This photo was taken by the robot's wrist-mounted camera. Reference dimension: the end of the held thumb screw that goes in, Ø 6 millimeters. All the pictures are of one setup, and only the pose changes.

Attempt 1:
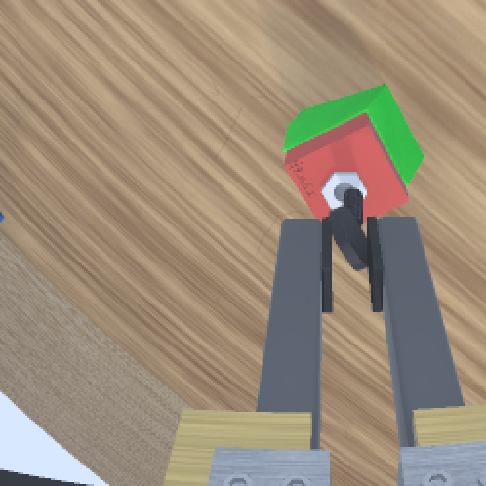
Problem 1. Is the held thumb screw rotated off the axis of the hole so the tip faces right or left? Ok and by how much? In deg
right, 4 degrees
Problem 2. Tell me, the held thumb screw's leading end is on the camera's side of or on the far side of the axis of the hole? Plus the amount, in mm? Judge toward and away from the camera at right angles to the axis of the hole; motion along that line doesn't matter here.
camera's side, 0.1 mm
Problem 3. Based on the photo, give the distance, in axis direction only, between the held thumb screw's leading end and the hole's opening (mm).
2.9 mm

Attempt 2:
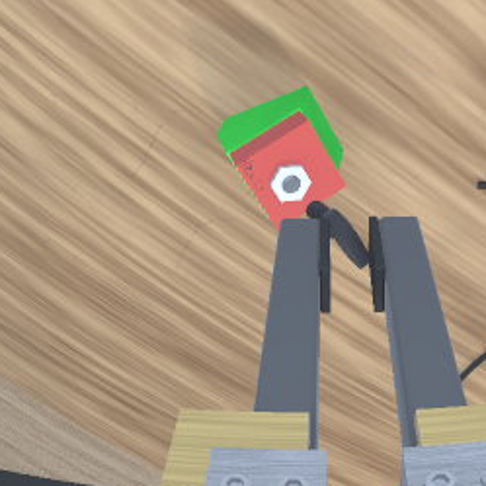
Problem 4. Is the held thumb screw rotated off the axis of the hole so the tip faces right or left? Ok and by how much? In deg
left, 8 degrees
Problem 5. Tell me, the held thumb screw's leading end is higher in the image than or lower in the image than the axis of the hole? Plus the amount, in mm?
higher, 1.5 mm
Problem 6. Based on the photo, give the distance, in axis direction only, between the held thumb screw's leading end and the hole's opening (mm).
24.2 mm

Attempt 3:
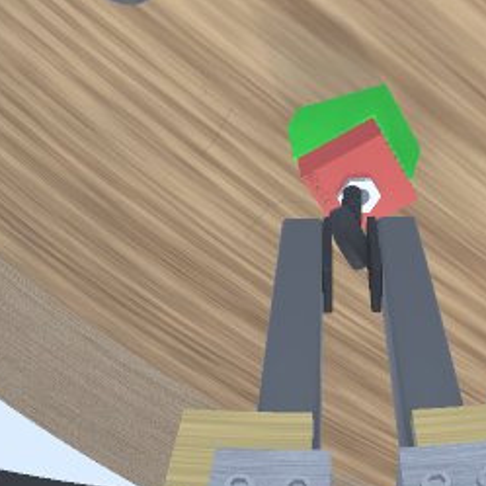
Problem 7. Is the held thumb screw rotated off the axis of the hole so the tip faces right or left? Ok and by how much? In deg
right, 12 degrees
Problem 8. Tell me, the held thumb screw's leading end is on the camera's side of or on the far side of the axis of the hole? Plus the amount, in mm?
camera's side, 8.4 mm
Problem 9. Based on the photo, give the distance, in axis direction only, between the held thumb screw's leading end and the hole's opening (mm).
8.7 mm

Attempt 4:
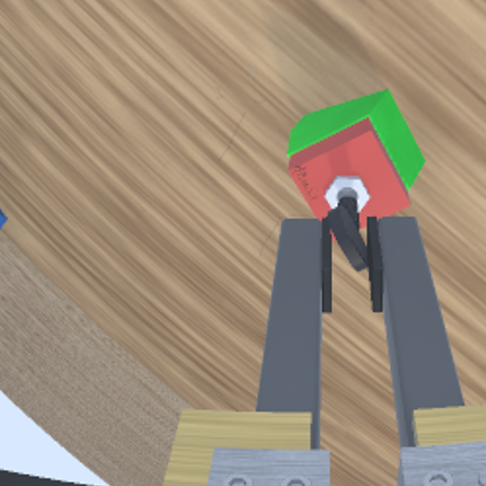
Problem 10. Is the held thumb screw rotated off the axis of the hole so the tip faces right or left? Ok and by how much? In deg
0 degrees
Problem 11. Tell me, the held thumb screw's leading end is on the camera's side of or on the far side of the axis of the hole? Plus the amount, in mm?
0.0 mm
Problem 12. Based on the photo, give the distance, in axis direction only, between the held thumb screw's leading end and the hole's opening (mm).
4.9 mm

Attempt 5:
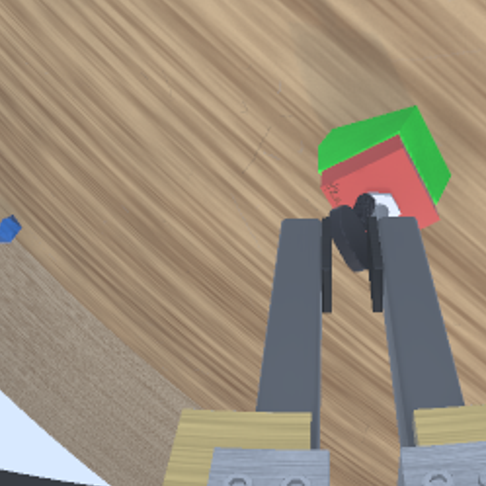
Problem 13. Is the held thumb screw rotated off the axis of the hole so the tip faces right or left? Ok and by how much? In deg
right, 14 degrees
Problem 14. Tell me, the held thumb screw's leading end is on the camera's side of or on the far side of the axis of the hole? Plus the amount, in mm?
camera's side, 7.8 mm
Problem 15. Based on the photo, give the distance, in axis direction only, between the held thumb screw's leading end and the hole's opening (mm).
6.7 mm

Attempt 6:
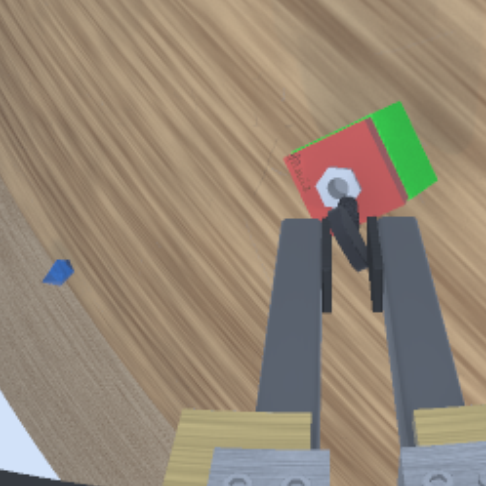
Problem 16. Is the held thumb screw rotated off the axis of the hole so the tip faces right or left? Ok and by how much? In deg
left, 13 degrees
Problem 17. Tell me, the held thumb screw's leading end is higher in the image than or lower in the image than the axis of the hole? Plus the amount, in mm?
lower, 4.5 mm
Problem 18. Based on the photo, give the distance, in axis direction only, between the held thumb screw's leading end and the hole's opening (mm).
1.1 mm

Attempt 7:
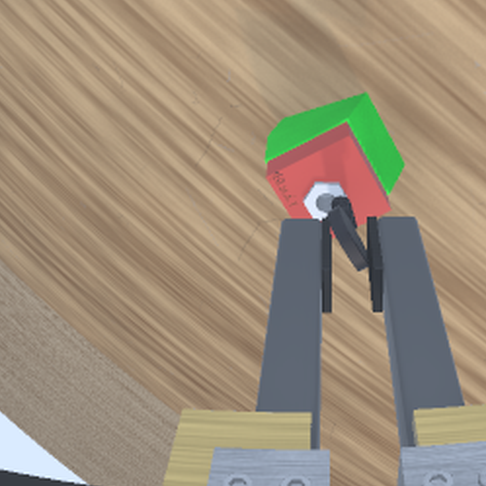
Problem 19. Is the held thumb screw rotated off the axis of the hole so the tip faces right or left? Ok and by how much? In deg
left, 3 degrees
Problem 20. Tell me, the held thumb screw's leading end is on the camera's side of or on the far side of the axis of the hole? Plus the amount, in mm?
camera's side, 0.1 mm
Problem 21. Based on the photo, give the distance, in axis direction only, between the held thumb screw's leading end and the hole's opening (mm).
1.9 mm

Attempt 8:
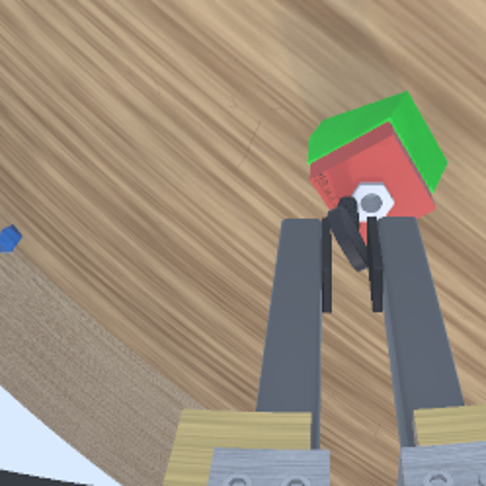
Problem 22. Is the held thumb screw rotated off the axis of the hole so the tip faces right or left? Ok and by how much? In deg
0 degrees
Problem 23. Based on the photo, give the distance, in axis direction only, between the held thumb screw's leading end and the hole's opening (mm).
0.2 mm
